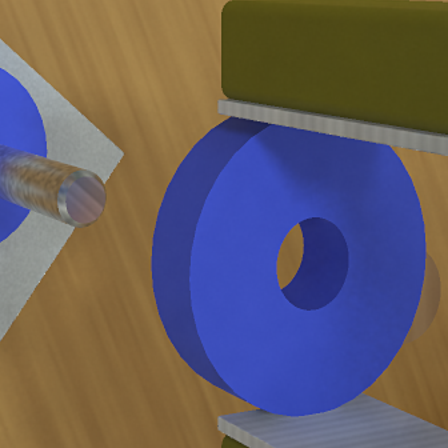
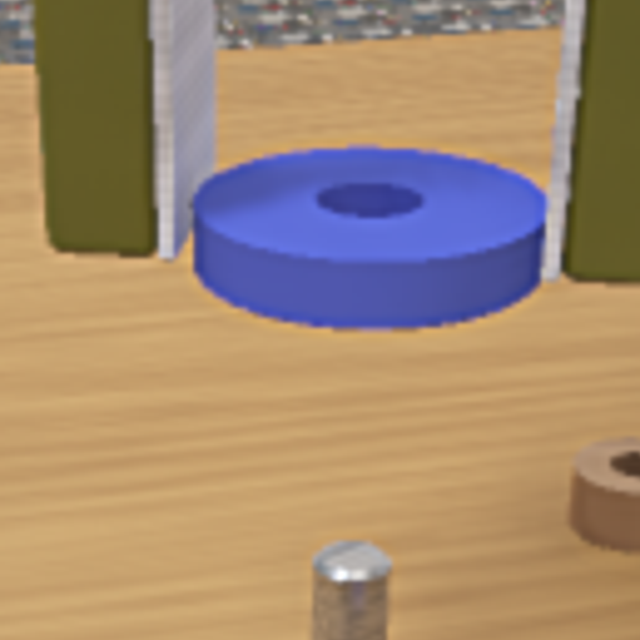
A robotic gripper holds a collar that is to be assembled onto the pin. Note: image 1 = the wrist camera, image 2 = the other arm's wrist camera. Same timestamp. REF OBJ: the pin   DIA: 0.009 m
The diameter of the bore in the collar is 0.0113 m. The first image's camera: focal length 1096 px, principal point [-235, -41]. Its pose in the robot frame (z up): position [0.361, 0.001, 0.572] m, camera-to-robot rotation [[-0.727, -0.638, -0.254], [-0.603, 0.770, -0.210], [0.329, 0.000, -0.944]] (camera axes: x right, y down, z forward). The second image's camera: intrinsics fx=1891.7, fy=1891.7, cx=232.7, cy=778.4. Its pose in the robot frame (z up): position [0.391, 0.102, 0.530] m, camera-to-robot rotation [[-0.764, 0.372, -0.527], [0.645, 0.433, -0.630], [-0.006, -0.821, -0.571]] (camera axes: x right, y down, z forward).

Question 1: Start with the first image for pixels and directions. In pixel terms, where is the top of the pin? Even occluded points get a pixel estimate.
[85, 199]
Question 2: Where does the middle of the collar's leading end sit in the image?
[269, 249]
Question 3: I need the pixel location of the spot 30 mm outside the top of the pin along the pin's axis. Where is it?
[227, 248]
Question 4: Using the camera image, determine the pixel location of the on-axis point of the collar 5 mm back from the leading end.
[299, 259]
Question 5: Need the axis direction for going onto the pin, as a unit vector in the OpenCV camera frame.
[-0.33, 0.00, 0.94]
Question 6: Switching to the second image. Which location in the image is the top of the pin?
[351, 555]
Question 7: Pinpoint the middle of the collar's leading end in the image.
[367, 266]
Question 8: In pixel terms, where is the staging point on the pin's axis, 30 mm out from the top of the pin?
[360, 299]
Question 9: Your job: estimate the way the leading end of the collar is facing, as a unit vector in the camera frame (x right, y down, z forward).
[0.01, 0.82, 0.57]
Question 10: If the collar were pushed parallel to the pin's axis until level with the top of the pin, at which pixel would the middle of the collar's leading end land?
[358, 535]
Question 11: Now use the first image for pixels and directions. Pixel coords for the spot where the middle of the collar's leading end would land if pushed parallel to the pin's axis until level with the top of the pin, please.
[113, 198]
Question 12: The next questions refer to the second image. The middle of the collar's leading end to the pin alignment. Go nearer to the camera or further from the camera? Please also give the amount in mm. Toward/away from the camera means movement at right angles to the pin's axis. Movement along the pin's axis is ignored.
5.0 mm nearer
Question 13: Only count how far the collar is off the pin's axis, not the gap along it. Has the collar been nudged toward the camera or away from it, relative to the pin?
Away from it
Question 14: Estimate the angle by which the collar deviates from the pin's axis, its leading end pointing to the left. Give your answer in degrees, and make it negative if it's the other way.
0
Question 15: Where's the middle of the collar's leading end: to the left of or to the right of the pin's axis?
Right
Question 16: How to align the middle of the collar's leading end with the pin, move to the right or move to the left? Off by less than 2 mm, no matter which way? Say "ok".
ok
